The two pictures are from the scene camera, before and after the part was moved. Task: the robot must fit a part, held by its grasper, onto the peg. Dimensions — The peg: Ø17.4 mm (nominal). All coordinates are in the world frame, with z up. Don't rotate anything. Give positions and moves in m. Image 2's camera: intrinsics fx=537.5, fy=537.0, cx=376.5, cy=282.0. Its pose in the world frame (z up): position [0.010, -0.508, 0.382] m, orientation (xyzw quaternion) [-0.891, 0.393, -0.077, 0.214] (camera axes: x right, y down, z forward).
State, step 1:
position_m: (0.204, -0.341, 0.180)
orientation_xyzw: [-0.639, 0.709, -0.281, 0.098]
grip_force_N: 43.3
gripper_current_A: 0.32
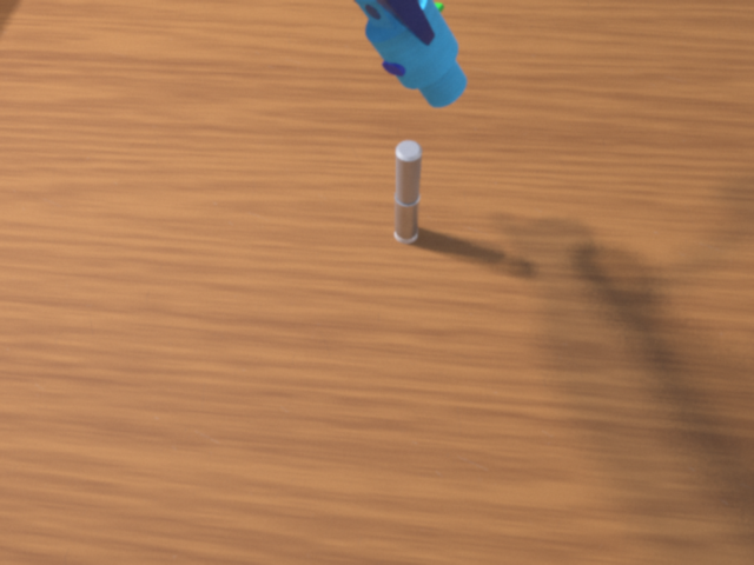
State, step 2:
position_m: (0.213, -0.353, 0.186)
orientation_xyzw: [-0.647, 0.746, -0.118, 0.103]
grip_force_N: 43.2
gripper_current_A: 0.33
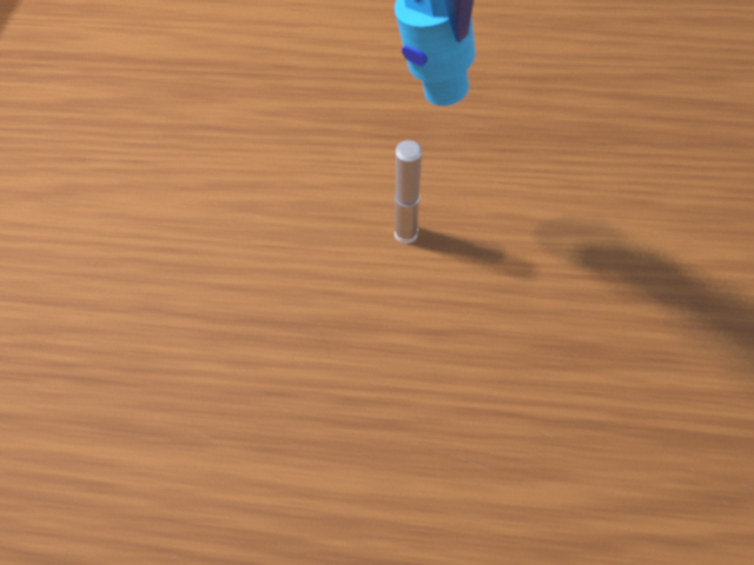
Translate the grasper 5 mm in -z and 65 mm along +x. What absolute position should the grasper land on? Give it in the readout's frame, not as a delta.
(0.278, -0.353, 0.181)
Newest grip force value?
43.2 N
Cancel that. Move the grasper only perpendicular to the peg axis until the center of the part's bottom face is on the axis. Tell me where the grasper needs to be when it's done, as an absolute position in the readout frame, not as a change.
(0.183, -0.349, 0.186)
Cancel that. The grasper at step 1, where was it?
(0.204, -0.341, 0.180)
